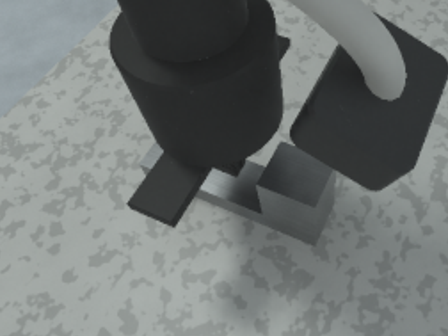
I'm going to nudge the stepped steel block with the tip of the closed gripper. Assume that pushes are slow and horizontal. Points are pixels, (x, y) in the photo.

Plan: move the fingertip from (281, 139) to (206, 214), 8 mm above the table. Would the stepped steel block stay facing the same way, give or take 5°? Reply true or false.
false
